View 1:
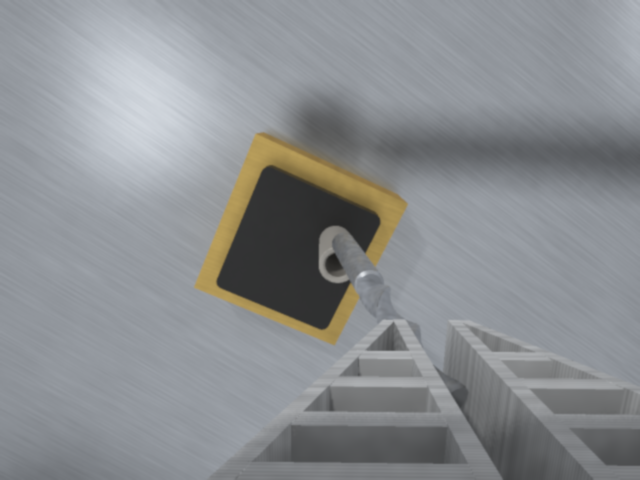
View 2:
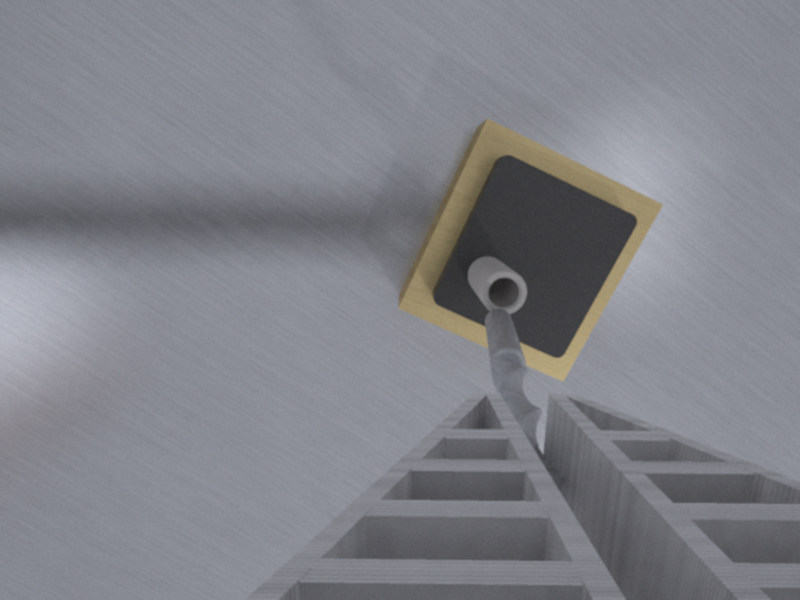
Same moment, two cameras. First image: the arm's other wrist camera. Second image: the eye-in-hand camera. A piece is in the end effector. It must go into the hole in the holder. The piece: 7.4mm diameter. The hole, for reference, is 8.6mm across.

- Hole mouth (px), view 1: [338, 265]
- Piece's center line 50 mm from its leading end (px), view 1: [385, 309]
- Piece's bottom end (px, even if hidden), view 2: [498, 320]
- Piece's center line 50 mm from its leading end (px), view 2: [514, 391]
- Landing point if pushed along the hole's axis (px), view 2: [497, 320]

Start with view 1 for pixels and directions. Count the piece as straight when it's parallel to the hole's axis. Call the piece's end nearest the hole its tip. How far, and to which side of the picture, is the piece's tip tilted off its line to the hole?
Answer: 7° to the left

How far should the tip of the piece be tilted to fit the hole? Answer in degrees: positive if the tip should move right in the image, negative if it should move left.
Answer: +7°

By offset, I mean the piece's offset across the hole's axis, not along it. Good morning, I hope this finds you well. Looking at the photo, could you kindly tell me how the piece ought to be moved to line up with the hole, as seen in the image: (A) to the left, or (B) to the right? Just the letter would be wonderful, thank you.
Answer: A
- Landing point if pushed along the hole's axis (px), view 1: [342, 242]
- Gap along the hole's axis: 0.5 mm
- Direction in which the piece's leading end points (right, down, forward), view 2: [0.14, -0.22, 0.97]
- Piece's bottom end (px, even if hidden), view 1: [342, 243]
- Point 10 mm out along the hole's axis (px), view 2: [512, 301]
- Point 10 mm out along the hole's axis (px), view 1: [339, 276]

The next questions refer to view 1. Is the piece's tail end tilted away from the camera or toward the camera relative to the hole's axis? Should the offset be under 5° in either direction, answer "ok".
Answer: ok

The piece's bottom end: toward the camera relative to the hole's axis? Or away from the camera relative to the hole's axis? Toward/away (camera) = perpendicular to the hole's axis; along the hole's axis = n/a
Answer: Toward
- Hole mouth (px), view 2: [504, 293]

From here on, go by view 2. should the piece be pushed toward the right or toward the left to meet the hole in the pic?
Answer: toward the right

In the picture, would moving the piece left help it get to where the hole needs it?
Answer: No
